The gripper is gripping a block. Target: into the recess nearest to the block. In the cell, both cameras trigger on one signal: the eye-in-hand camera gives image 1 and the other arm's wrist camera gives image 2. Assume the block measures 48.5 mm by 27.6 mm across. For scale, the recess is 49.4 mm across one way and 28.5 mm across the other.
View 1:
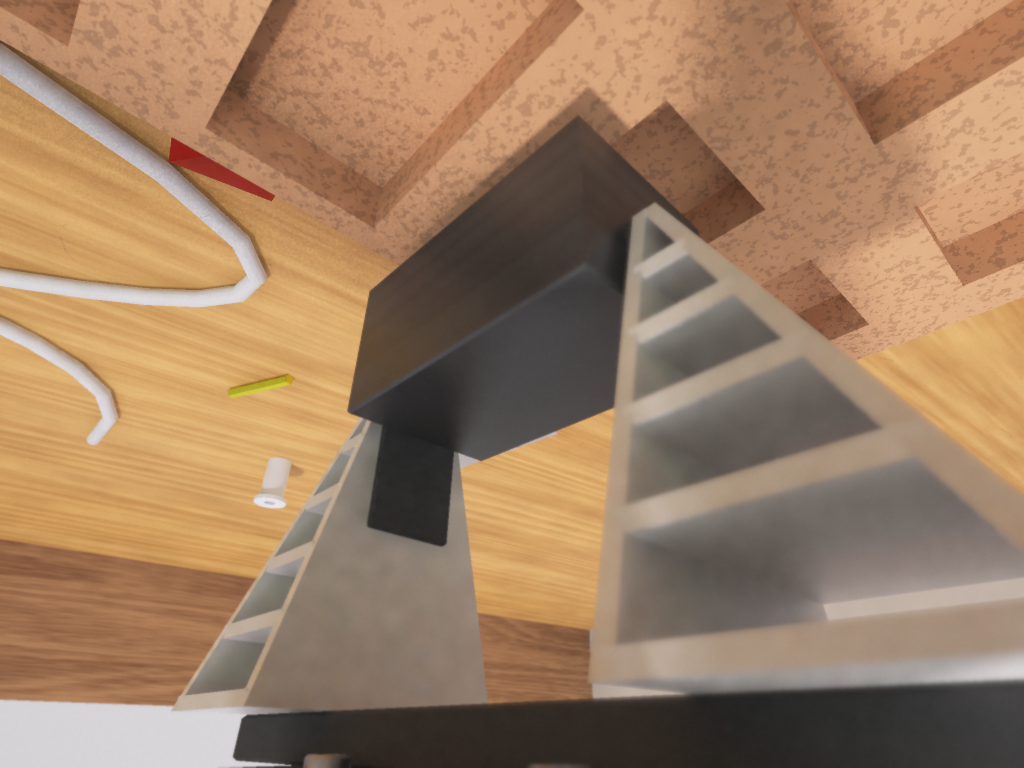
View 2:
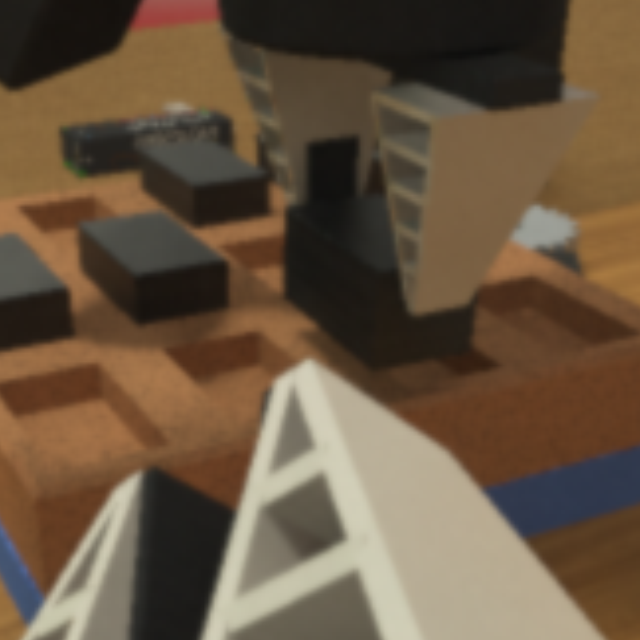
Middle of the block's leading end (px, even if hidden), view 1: (521, 260)
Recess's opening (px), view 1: (597, 244)
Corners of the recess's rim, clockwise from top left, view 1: (451, 274), (666, 100), (765, 209), (554, 334)
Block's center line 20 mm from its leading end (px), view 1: (519, 364)
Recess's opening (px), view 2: (405, 341)
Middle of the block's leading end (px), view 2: (372, 324)
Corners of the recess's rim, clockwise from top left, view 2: (314, 318), (402, 301), (504, 366), (408, 389)
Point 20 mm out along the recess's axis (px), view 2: (410, 269)
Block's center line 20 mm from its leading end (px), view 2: (378, 248)
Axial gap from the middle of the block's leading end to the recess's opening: 9.4 mm
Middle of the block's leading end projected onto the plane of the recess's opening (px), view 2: (370, 359)
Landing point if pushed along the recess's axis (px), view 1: (522, 220)
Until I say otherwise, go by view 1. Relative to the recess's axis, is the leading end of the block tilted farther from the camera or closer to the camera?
Closer
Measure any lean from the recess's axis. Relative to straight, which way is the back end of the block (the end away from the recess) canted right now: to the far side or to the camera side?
Far side
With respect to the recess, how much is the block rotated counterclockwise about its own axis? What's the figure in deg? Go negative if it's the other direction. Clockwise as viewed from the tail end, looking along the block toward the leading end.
-1
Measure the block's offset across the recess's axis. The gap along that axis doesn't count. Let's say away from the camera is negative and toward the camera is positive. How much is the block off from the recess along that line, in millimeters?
+6.6 mm
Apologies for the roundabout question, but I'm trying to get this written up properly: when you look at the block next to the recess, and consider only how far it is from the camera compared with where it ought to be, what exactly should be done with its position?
Move it farther from the camera
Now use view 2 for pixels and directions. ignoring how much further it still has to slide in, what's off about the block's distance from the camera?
it's too close
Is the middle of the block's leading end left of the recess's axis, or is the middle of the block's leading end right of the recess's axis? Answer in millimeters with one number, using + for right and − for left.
-8.8
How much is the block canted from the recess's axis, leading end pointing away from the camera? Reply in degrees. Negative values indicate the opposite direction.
1
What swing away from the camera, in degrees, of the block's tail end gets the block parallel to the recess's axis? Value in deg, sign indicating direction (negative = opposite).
1
